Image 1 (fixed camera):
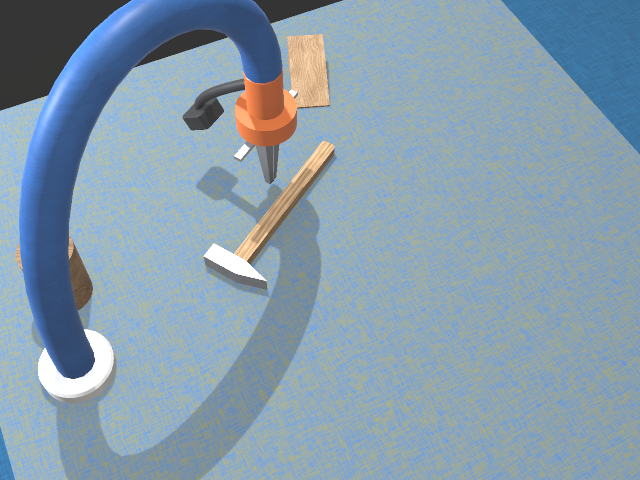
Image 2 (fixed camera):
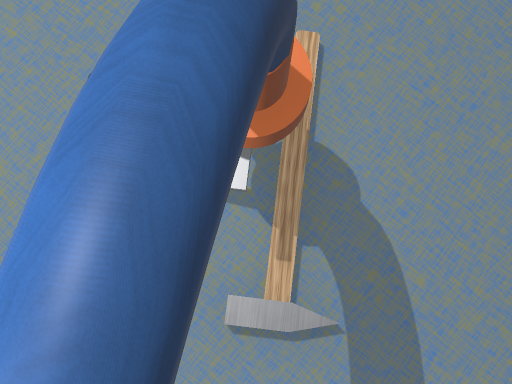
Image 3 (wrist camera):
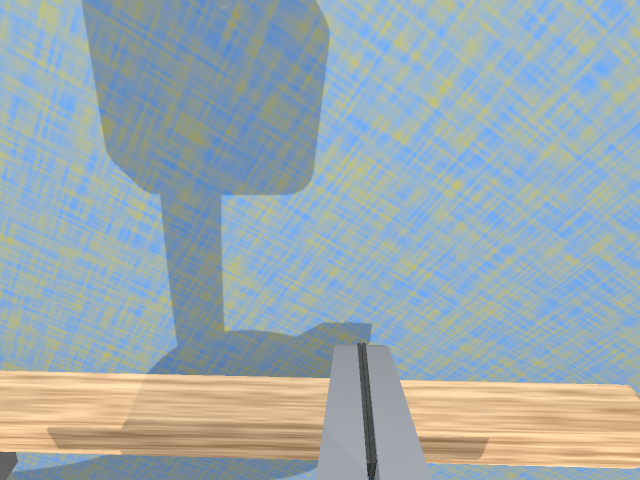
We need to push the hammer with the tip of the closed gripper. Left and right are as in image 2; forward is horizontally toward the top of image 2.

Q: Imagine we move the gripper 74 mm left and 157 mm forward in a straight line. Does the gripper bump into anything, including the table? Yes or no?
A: No
